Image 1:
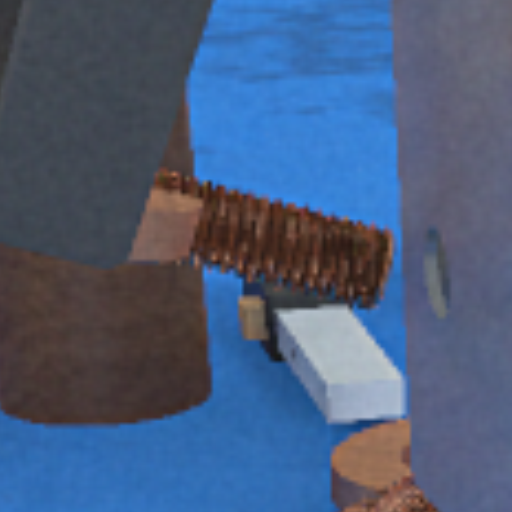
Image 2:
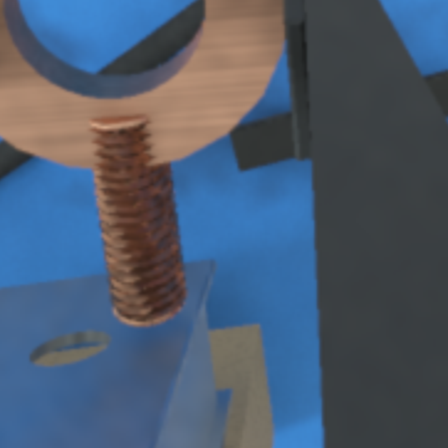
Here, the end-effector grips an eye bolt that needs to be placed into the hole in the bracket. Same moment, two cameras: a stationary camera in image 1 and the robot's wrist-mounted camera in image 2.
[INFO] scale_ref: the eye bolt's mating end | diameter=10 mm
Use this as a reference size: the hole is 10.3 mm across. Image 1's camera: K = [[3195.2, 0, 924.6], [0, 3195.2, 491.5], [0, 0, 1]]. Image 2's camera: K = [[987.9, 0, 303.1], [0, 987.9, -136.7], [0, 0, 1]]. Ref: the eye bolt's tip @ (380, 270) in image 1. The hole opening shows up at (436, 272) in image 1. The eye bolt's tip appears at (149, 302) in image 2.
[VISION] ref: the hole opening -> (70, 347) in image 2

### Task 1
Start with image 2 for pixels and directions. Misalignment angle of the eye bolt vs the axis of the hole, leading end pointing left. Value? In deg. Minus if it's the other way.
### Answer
-1
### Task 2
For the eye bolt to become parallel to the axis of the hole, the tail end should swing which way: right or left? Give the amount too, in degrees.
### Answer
right, 1°
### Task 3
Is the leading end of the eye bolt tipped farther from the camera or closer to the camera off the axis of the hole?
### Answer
farther
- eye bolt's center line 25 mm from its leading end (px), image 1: (164, 213)
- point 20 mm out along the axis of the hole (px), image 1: (256, 289)
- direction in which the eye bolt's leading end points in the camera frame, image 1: [0.89, 0.22, 0.41]
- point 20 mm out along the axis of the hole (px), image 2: (52, 190)
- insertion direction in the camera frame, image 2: [0.14, 0.99, -0.08]
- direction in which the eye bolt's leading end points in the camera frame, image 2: [0.07, 0.96, 0.26]
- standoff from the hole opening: 0.37 cm
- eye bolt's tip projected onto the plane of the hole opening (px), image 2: (153, 331)
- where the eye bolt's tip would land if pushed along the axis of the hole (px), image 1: (412, 267)
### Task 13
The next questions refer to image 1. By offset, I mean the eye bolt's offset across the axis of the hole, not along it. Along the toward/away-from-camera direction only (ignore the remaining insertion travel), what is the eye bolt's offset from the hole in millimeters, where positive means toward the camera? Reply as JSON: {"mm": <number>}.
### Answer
{"mm": -10.6}
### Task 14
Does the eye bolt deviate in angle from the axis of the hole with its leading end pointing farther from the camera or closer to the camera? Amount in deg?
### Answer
farther, 1°
